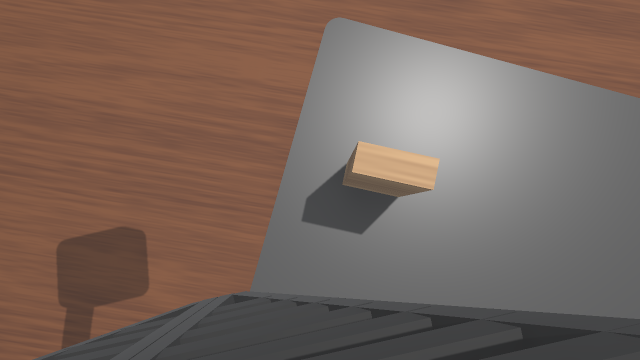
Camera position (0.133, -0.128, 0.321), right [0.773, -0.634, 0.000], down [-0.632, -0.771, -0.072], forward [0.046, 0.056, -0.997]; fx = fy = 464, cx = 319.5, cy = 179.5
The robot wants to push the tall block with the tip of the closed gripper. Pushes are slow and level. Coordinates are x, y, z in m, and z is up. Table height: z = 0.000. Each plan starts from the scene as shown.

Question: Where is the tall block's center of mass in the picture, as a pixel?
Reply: (382, 174)

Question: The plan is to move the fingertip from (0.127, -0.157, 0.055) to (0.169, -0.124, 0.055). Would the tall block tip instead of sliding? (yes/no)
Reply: yes

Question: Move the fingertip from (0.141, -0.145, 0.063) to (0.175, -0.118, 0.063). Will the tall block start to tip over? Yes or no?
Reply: Yes
